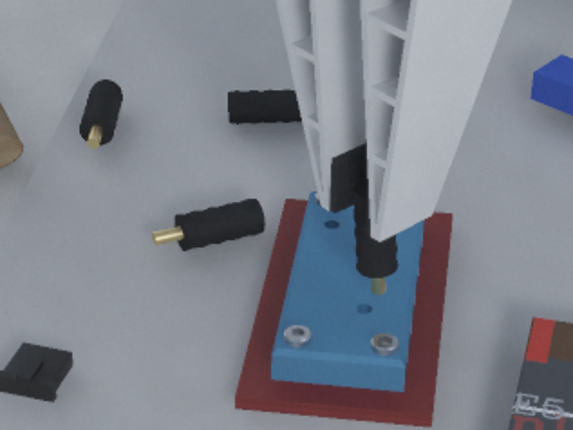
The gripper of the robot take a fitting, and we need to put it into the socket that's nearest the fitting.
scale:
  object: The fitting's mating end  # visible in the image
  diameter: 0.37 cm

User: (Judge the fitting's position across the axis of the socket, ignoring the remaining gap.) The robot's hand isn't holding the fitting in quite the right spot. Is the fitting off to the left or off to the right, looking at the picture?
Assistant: It's off to the right.
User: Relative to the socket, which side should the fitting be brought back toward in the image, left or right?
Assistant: Left
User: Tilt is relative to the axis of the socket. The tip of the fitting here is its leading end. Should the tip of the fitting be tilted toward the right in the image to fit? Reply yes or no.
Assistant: no
